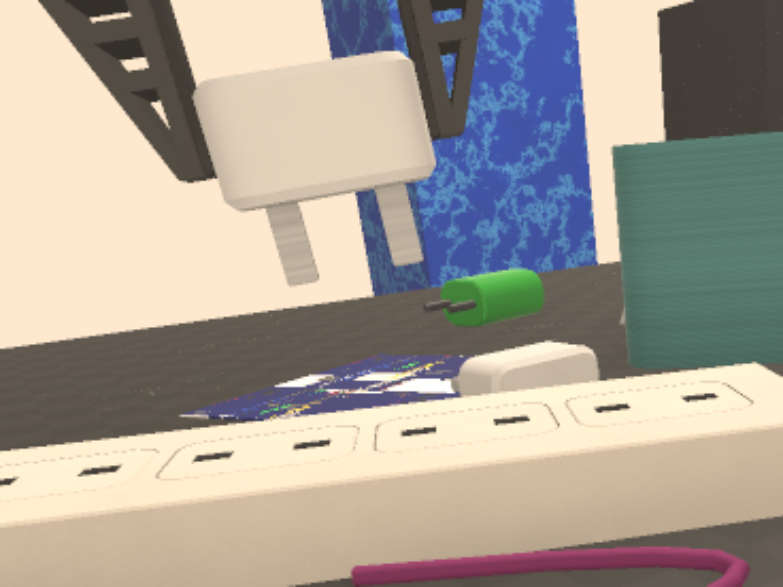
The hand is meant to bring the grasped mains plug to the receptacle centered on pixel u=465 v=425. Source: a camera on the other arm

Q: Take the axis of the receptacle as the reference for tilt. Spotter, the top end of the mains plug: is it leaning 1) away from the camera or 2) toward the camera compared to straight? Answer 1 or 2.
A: 1
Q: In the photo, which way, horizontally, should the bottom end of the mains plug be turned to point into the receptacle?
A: Left
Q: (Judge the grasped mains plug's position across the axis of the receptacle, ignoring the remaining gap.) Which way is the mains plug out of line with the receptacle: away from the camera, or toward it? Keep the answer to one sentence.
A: It is out of line toward the camera.
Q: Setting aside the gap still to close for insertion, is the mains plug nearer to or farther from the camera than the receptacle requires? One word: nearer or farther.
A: nearer
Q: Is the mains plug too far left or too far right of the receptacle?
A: left
